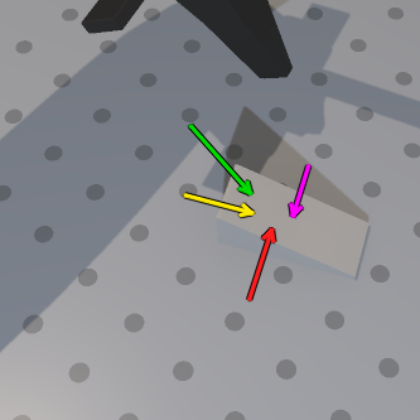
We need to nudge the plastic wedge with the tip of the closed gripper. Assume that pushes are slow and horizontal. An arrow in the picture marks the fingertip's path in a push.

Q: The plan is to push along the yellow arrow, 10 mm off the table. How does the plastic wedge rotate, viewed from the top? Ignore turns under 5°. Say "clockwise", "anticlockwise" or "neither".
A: neither
